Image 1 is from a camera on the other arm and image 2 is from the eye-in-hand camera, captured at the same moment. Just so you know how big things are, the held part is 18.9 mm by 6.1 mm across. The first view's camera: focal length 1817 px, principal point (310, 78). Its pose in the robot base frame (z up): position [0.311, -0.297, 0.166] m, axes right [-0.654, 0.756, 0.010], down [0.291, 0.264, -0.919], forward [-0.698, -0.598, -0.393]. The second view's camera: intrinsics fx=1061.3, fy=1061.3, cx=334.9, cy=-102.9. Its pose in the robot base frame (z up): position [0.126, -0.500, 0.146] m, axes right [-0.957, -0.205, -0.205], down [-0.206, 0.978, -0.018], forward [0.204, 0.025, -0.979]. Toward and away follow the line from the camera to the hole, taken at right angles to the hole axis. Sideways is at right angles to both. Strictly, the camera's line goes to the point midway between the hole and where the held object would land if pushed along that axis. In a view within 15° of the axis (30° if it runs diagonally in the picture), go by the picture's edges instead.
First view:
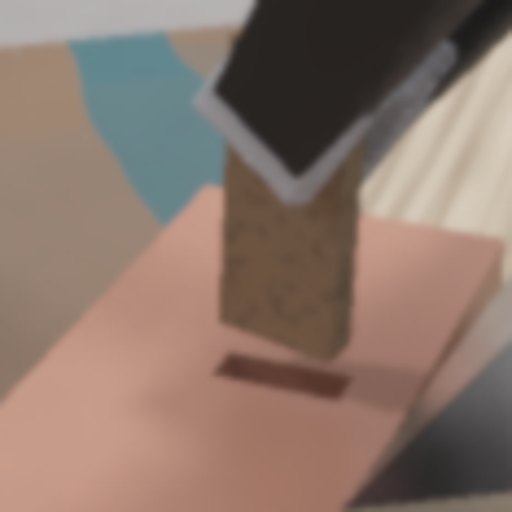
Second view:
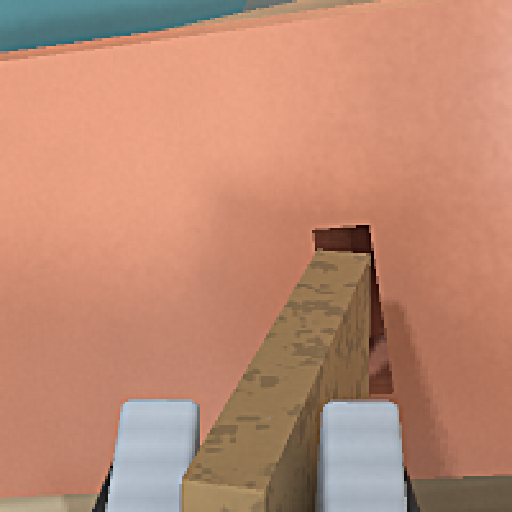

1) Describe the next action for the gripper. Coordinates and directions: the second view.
Roll the held part 10° anticlockwise, as seen from its tail end. Then push it straight in.
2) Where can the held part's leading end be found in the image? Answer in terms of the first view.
(283, 334)
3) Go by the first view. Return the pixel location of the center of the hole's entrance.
(282, 376)
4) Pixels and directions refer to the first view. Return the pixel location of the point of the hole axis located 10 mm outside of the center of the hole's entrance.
(282, 317)
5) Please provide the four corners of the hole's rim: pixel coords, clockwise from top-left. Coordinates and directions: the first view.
(229, 351), (353, 377), (338, 401), (210, 374)
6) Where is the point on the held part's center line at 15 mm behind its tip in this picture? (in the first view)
(288, 244)
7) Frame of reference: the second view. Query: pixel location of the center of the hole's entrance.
(353, 310)
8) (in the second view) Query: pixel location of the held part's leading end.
(342, 334)
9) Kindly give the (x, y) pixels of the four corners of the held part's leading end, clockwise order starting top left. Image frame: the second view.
(317, 249), (371, 253), (368, 420), (315, 414)
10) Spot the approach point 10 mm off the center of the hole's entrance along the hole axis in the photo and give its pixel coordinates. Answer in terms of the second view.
(335, 344)
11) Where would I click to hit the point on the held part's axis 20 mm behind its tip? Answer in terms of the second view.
(303, 425)
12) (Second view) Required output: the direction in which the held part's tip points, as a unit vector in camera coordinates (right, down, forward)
[0.19, -0.03, 0.98]
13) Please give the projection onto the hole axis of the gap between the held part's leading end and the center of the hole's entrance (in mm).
7.0 mm
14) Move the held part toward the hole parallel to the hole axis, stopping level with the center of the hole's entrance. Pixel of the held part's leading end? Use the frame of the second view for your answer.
(354, 312)
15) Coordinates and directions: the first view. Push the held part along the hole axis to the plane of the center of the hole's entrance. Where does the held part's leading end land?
(283, 375)
